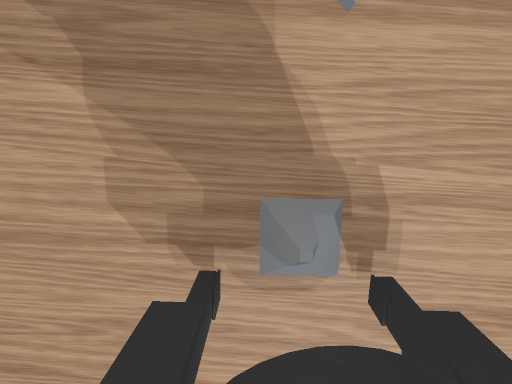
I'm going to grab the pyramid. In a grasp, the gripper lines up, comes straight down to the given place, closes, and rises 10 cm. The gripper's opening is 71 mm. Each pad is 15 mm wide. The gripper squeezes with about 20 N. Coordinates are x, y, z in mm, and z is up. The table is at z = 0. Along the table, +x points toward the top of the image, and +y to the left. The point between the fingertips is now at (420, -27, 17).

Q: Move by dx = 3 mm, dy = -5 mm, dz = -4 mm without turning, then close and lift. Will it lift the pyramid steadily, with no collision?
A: No.

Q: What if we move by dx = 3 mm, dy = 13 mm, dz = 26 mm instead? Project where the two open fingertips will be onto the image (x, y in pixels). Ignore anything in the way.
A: (178, 309) and (359, 316)

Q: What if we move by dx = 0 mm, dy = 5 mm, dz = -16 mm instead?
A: (215, 269) and (349, 273)
